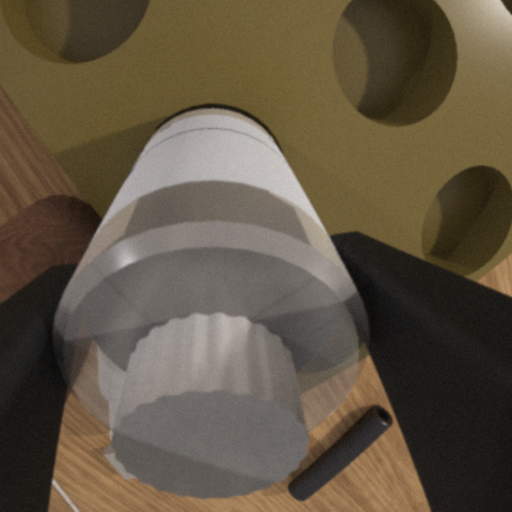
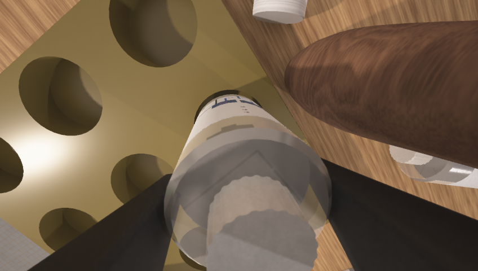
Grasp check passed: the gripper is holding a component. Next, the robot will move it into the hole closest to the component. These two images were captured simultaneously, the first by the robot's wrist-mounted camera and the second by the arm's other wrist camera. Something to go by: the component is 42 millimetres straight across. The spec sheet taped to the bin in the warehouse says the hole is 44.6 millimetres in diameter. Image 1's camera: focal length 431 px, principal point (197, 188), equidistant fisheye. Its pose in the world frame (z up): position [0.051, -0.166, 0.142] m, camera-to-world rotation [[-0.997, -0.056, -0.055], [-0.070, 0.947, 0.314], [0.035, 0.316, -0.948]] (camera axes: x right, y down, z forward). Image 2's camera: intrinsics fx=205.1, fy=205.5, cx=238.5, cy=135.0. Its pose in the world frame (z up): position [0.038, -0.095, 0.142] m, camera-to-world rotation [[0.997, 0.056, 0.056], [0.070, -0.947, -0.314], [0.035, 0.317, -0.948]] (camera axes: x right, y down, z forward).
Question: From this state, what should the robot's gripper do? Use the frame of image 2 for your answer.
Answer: Swing the component's back end 4° left, pivoting on its leading end. Then push it straight in.

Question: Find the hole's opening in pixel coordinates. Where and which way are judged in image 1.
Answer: (212, 179)

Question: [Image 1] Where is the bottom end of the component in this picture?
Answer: (211, 180)

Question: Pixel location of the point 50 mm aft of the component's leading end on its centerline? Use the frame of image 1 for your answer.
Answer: (211, 271)

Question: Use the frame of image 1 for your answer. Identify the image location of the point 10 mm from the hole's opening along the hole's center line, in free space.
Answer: (214, 190)

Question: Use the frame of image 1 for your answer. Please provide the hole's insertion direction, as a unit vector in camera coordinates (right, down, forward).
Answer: [-0.04, -0.32, 0.95]

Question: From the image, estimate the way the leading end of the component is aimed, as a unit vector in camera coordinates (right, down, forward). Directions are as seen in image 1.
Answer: [0.03, -0.34, 0.94]

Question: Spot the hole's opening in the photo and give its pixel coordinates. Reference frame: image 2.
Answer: (230, 127)

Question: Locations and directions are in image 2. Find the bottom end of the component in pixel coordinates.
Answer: (231, 129)

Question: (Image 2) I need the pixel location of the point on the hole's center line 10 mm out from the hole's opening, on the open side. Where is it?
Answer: (230, 131)

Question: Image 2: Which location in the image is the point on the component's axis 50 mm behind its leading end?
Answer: (240, 166)

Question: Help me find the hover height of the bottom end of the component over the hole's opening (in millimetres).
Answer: 3 mm

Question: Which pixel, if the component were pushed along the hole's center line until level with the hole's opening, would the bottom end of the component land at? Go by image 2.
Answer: (231, 128)

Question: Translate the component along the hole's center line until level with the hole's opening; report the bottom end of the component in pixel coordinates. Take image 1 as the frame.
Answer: (210, 176)

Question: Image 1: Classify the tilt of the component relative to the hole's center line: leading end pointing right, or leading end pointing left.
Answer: right
